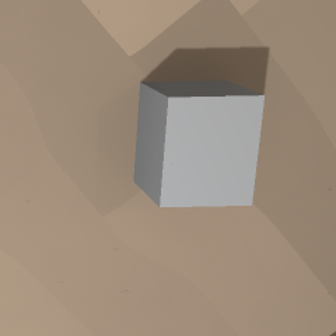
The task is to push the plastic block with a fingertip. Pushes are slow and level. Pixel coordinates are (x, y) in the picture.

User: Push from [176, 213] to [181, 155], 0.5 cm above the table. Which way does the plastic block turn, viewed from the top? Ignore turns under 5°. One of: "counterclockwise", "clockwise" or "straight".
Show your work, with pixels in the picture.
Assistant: In the picture, it goes mostly up.
The center of mass is at [194, 141]. Projected to the push's height, it's at [182, 133].
The push's line passes through the center of mass.
Pushing up, through the center of mass, slides it with almost no turn.
Answer: straight
